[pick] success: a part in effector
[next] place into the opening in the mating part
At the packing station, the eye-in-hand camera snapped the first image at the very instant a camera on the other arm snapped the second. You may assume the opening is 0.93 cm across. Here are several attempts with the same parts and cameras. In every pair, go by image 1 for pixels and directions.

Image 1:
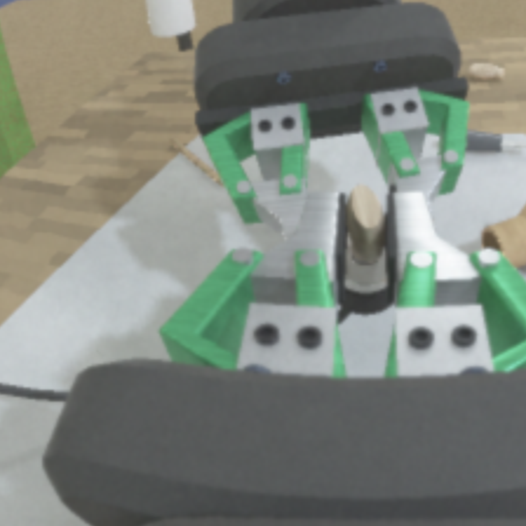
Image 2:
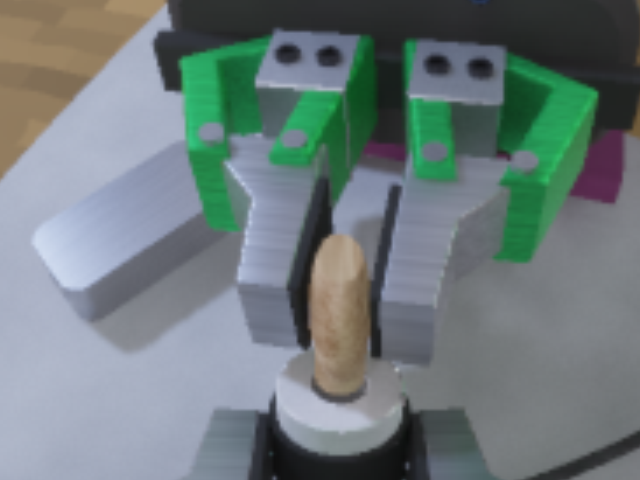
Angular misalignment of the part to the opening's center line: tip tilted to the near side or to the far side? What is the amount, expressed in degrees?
0 degrees
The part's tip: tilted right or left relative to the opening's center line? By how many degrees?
0 degrees
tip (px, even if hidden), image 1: [365, 248]
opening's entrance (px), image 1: [365, 250]
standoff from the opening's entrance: 1.1 mm

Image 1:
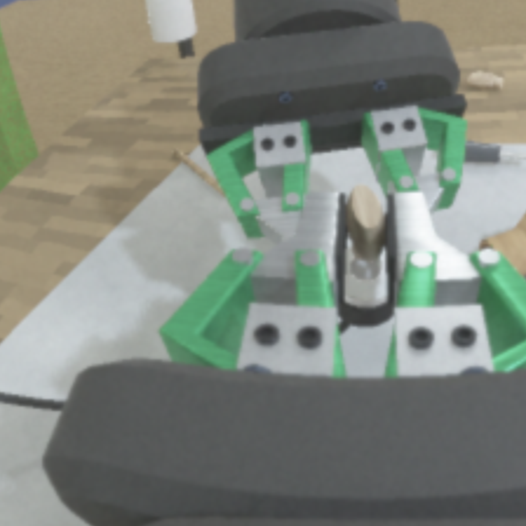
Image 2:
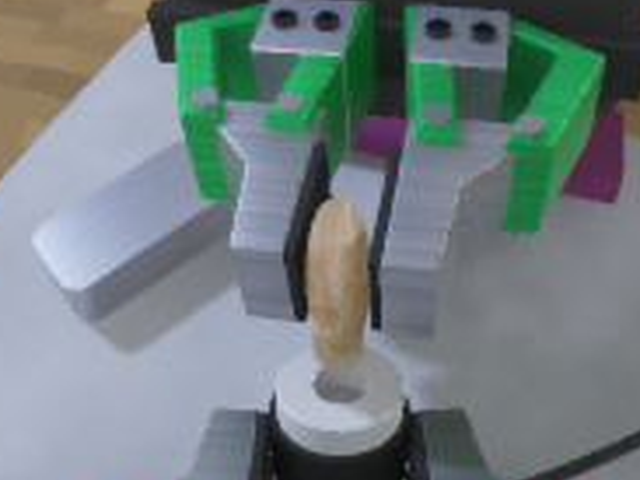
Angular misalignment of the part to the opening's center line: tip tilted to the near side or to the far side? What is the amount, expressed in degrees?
0 degrees
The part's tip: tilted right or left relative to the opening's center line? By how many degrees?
0 degrees
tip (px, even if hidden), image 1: [365, 248]
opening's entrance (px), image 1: [365, 266]
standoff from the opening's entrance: 8.7 mm

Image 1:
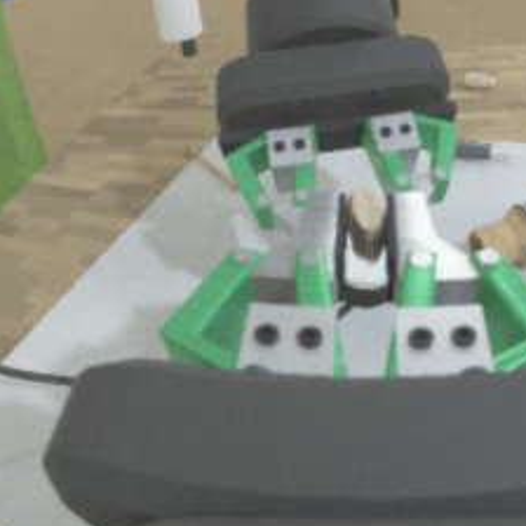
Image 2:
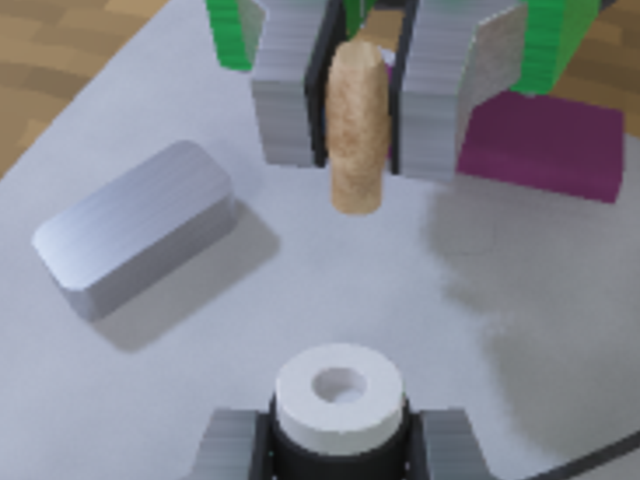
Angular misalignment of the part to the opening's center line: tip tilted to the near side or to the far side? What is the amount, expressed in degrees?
far side, 1 degree
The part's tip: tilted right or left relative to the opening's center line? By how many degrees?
0 degrees
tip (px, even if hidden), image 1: [365, 247]
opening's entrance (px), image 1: [366, 254]
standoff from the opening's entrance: 29.5 mm
